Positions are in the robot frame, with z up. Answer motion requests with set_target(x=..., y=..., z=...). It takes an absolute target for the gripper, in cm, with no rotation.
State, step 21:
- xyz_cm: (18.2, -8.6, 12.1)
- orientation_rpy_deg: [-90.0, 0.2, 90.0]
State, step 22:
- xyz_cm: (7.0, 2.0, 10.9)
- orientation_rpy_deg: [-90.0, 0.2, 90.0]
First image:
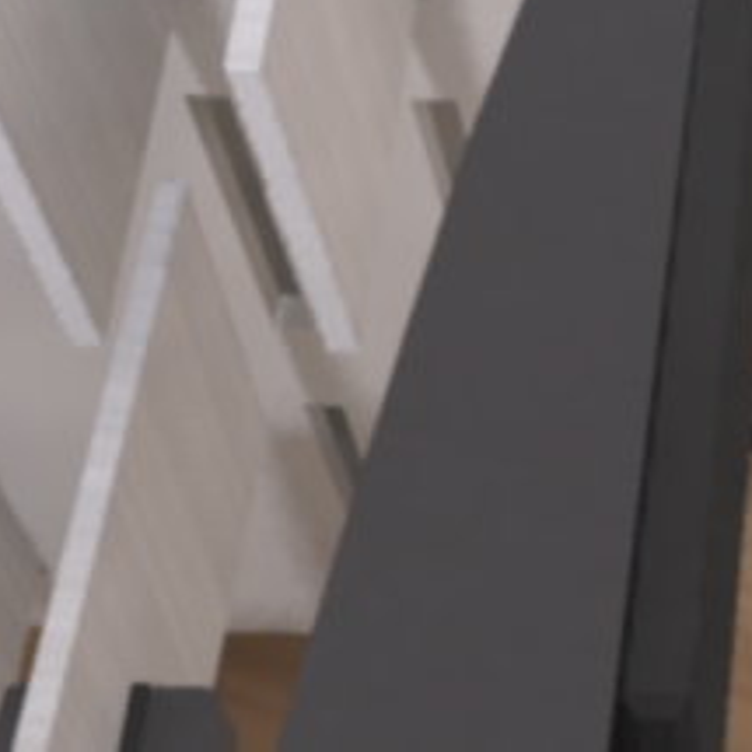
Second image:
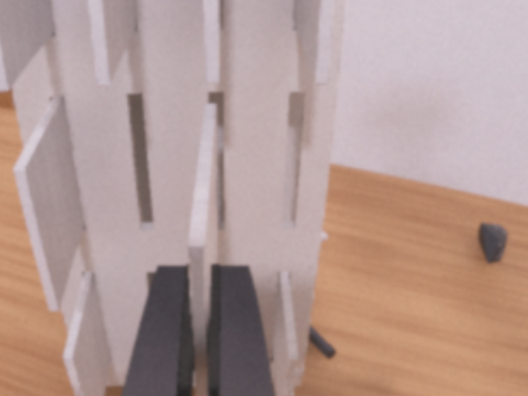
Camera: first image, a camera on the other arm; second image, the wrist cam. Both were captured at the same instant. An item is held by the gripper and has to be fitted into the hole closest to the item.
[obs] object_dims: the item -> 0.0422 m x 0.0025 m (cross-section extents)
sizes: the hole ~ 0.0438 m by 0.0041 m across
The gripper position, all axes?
(7.0, 2.0, 10.9)
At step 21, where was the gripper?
(18.2, -8.6, 12.1)
